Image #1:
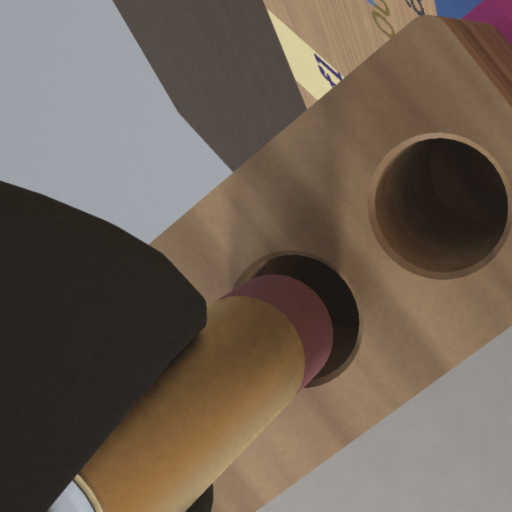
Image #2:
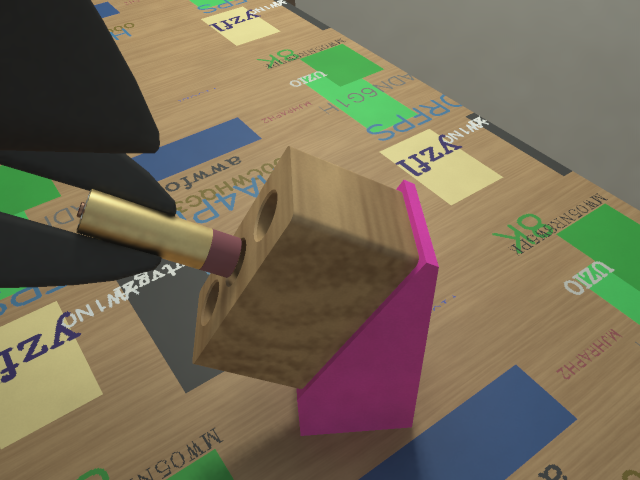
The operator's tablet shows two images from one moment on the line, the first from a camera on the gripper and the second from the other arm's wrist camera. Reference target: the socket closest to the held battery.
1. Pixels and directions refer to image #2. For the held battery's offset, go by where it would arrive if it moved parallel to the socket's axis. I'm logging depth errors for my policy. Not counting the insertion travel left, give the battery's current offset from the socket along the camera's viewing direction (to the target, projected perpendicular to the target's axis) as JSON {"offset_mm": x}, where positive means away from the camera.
{"offset_mm": -1.5}
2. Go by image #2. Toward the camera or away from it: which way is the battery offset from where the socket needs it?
Toward
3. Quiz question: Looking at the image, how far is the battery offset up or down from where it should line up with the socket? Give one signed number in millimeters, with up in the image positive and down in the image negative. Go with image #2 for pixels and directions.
+1.1 mm
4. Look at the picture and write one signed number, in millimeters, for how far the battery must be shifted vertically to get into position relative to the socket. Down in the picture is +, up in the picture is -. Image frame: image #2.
+1.1 mm
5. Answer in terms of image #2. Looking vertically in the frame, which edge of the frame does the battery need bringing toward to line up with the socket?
The bottom edge
